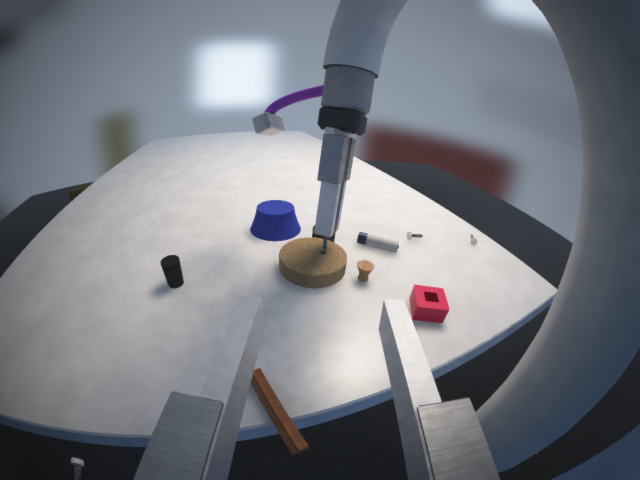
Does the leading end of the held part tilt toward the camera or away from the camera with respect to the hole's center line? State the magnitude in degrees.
Can't tell exactly from this view: probably between 27 degrees toward and 7 degrees away. I'd look again from closer, or from another side.
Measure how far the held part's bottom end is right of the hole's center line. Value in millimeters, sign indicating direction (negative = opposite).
1.7
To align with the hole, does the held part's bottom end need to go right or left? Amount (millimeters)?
left, 1.7 mm
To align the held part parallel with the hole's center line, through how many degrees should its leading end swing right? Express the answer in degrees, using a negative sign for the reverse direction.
3
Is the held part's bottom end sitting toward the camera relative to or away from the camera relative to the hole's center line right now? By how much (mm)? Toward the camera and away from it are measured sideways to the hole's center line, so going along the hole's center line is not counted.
Unclear from this view: somewhere between 3.0 mm toward and 8.0 mm away. A closer look or another angle would help.
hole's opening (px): (322, 252)
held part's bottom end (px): (324, 249)
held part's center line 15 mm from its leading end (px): (325, 238)
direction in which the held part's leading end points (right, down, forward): [-0.14, 0.92, 0.36]
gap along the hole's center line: 1.7 mm
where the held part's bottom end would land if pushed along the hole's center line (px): (324, 250)
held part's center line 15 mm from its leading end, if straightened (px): (325, 239)
